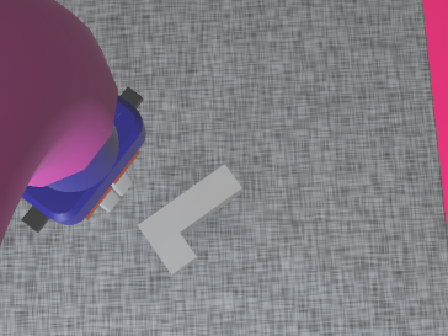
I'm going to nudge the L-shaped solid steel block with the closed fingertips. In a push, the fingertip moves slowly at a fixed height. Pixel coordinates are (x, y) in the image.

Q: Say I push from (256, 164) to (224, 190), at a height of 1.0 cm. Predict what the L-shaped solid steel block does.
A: It slides along with almost no turn.
